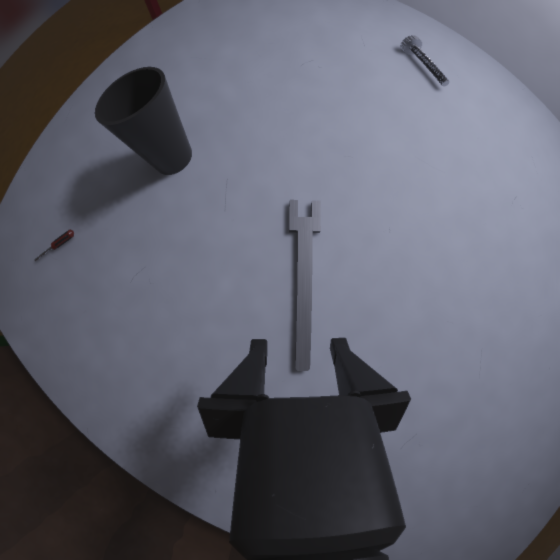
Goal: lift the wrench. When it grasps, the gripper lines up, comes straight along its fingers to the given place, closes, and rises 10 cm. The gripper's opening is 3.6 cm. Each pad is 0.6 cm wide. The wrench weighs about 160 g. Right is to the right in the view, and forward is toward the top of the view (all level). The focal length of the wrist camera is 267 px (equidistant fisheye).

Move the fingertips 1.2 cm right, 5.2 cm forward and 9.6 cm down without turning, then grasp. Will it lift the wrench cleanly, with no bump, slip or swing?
Yes.

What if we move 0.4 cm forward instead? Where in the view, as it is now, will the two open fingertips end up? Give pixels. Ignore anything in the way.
[267, 338] and [330, 337]

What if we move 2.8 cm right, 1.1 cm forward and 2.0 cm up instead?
[321, 329] and [388, 326]

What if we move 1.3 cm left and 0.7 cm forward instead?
[244, 332] and [307, 332]

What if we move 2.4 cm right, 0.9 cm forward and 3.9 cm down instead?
[304, 323] and [353, 322]

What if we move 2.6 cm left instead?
[222, 343] and [285, 344]

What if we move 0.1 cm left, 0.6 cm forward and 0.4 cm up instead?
[265, 334] and [329, 333]

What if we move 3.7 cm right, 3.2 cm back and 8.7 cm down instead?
[313, 364] and [351, 362]

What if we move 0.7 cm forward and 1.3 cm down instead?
[268, 330] and [326, 329]
